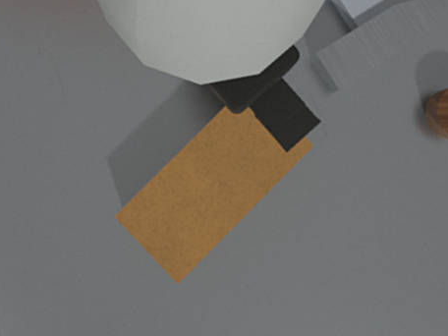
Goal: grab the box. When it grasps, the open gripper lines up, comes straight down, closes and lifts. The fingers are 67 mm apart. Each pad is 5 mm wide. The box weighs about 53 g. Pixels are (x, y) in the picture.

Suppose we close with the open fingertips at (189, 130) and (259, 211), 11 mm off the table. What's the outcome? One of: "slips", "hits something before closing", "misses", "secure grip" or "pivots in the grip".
secure grip
